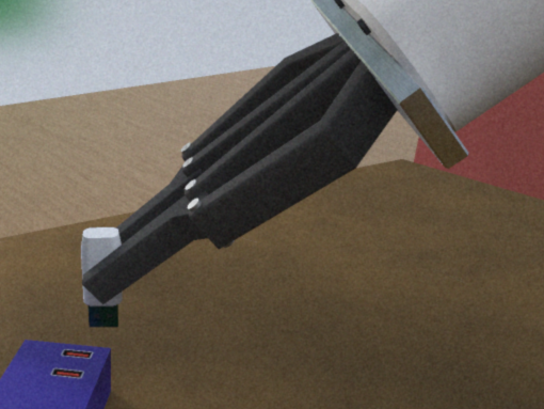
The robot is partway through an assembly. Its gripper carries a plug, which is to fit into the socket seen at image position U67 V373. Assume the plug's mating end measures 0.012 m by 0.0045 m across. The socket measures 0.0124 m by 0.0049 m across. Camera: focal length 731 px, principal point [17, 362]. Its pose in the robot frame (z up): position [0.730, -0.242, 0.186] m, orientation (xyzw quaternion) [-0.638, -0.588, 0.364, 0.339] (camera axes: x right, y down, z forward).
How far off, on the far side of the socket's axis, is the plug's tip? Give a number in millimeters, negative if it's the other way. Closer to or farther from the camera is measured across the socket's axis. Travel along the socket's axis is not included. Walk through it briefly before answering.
Tip at [103, 324], socket at [67, 373]
Gap along the axis ≈ 21.2 mm
Pushed straight in, it lands at [104, 368]
Its miss has a component of 4.1 px to the far side
Scale that way ≈ 1.22 px/mm
Offset = 4.1 / 1.22 = 3.4 mm
Answer: 3.4
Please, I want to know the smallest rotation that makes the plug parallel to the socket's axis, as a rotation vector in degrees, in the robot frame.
[-2, -6, 0]
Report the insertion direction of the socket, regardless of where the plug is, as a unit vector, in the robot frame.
[0.00, 0.00, -1.00]
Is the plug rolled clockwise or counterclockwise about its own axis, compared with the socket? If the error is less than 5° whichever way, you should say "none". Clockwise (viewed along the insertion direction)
counterclockwise
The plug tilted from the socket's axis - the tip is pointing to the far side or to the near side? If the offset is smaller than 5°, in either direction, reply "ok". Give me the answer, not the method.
far side
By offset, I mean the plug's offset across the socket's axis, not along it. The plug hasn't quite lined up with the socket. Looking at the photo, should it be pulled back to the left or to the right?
It should be pulled back to the left.
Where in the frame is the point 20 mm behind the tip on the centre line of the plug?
[102, 282]
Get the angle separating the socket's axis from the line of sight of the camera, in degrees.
59
